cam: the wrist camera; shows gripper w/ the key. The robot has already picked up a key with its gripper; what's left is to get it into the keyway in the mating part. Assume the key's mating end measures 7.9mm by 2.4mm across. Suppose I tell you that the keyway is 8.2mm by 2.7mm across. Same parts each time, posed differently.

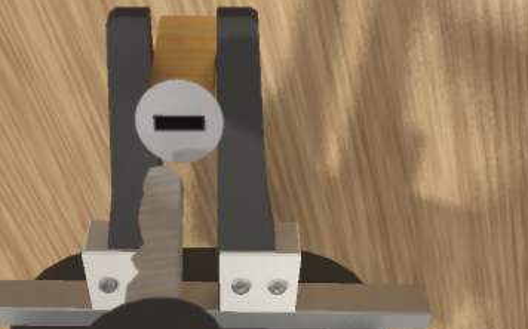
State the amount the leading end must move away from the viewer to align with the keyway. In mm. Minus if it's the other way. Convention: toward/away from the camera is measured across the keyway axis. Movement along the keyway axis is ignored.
-6.3
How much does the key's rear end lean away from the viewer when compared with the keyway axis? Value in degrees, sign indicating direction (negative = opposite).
+13.1
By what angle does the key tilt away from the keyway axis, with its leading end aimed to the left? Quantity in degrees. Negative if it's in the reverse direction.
+3.6
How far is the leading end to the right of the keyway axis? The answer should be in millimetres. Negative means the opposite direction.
-2.2
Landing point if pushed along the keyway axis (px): [161, 156]

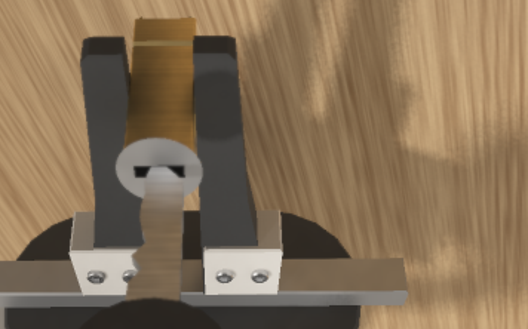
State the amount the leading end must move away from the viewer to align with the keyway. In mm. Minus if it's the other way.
0.0
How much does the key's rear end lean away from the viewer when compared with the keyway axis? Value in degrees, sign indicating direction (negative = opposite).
0.0
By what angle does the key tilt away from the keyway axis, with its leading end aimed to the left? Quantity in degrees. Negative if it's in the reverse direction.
0.0
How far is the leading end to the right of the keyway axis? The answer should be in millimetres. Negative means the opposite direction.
0.0
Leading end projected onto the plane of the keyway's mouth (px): [159, 171]

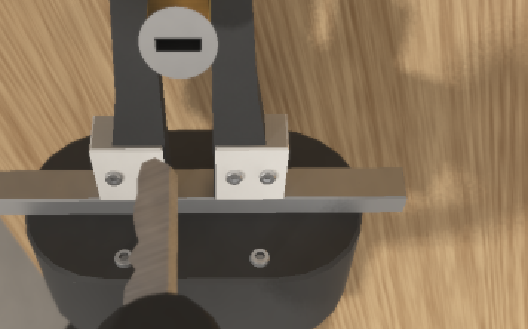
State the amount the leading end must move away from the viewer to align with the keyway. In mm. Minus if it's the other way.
-0.9
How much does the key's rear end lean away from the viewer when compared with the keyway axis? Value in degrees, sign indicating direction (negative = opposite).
+2.4
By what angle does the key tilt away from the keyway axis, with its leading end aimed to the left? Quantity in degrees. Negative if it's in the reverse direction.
+1.3
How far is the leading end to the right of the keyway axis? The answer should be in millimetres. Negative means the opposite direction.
-3.3
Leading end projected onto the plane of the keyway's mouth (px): [159, 47]

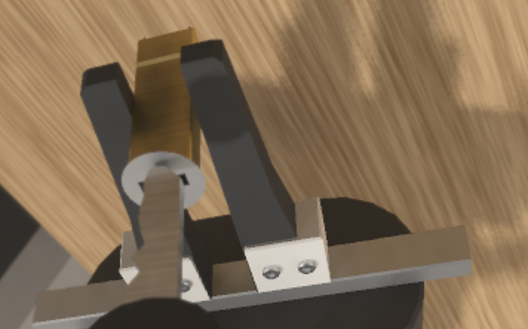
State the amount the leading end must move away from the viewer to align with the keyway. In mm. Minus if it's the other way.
+3.6
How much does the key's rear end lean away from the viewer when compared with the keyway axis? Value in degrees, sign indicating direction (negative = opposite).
0.0
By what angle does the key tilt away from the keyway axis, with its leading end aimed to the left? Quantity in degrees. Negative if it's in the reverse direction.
0.0
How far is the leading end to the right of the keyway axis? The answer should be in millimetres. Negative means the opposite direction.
-0.8
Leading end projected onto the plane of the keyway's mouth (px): [159, 167]

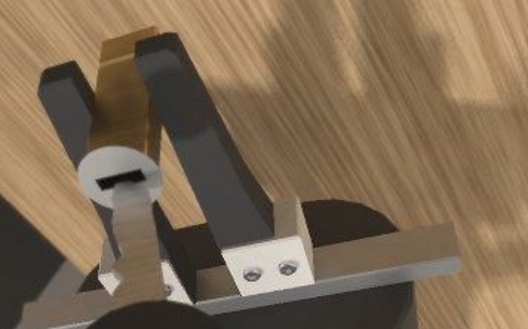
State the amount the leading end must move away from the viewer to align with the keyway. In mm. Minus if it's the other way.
-1.2
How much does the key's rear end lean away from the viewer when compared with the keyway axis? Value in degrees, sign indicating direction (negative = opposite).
-4.3
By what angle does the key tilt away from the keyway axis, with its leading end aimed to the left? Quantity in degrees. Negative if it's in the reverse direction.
+9.3
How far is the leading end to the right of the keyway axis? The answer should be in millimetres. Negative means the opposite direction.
+0.7
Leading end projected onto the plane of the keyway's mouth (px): [124, 186]

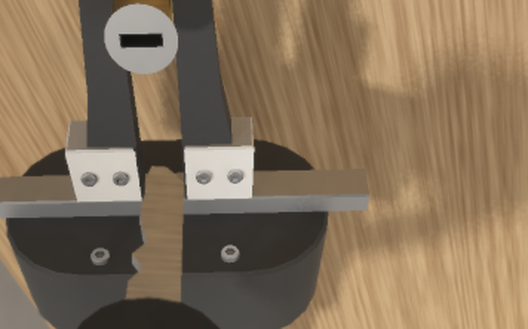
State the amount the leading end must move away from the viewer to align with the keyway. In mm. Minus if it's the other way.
+1.7
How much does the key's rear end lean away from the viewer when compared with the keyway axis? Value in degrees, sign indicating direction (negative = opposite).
+3.8
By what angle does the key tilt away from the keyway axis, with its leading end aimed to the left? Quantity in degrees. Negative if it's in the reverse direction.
-0.4
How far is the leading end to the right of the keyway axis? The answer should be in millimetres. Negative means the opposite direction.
+4.3
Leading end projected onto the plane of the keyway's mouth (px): [164, 34]

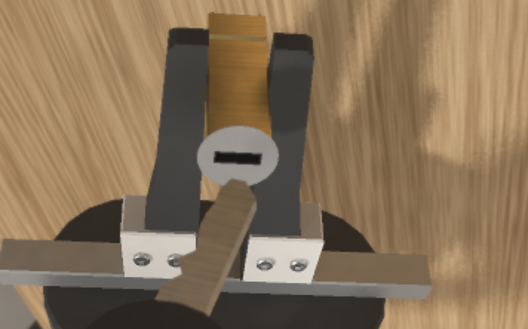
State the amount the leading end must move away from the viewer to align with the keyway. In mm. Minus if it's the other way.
+3.8
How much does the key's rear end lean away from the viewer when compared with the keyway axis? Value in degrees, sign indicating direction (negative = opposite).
-1.5
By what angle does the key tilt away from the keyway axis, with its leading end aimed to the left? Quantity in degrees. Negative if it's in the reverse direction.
-20.2
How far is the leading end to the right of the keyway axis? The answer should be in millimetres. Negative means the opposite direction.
+0.1
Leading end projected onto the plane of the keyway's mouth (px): [238, 141]
